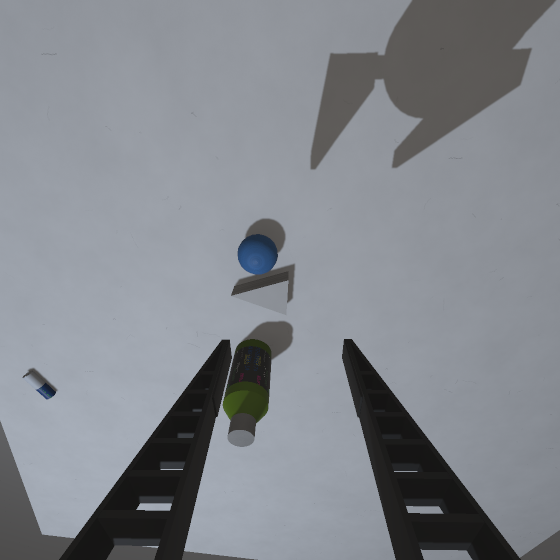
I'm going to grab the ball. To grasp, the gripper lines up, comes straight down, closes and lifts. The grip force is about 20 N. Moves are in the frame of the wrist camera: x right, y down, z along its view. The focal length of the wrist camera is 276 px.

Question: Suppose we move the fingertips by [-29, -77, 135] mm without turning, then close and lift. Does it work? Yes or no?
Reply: Yes

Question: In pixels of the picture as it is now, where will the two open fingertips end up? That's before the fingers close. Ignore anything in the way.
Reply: [226, 246] and [287, 245]
